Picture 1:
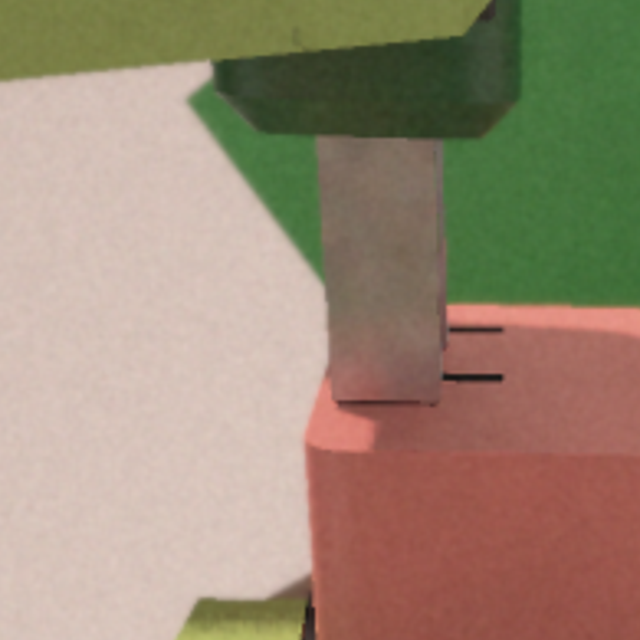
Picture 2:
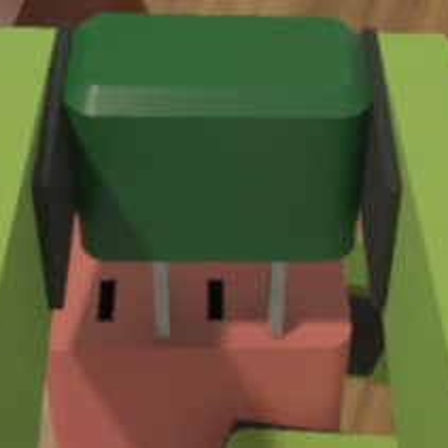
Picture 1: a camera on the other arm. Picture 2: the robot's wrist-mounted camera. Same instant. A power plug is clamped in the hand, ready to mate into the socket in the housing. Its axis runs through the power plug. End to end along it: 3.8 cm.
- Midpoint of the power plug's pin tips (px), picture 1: (393, 375)
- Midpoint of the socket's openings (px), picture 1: (450, 352)
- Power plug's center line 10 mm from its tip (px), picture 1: (386, 202)
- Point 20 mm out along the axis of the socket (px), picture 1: (442, 6)
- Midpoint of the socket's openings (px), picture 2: (161, 299)
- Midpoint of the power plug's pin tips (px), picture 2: (219, 319)
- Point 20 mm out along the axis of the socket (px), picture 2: (154, 169)
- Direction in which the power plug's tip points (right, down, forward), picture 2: [-0.07, 0.72, 0.69]
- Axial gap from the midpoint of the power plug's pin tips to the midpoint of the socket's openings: 0.1 mm
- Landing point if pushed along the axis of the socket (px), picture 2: (219, 320)
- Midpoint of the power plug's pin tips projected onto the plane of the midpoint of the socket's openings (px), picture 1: (393, 378)
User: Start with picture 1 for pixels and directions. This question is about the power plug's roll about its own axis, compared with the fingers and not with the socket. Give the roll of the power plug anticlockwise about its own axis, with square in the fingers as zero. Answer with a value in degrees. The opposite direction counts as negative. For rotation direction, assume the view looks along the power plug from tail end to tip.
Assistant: 0
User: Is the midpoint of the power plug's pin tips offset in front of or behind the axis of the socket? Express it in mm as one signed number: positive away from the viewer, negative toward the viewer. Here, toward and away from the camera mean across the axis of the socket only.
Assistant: -6.7
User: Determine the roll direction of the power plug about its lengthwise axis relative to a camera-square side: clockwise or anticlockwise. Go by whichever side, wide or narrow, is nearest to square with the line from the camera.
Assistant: Clockwise
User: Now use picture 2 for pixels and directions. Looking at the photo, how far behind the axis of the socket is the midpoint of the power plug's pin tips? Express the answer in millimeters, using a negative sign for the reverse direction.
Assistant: -3.6
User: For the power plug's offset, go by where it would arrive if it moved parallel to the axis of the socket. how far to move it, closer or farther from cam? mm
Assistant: farther, 3.6 mm
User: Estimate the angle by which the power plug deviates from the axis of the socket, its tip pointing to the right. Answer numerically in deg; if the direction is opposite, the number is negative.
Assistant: 0
